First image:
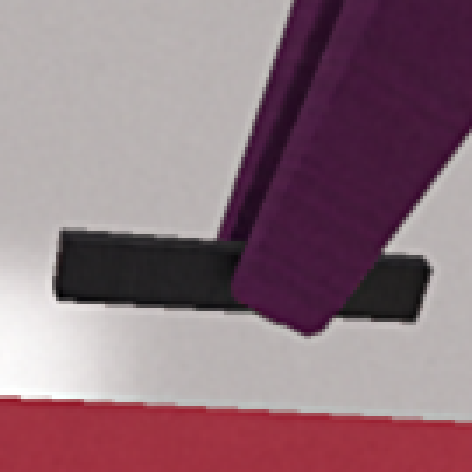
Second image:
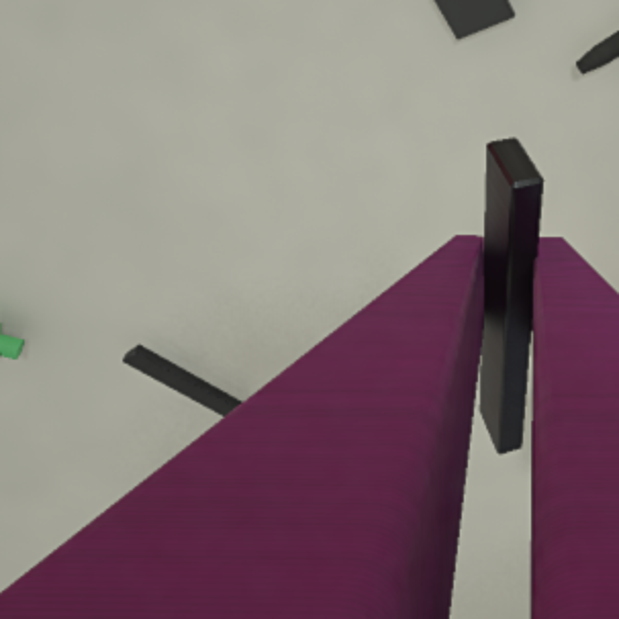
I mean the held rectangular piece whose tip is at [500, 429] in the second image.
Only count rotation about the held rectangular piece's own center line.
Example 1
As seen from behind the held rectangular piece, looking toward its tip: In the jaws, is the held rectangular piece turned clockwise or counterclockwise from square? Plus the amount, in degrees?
counterclockwise, 22.1 degrees
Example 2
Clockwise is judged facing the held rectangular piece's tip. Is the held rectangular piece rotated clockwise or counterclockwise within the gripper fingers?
clockwise
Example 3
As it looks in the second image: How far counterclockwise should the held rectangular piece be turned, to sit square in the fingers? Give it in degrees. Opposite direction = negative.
-22.1
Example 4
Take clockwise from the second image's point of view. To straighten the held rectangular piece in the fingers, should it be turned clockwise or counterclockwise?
clockwise
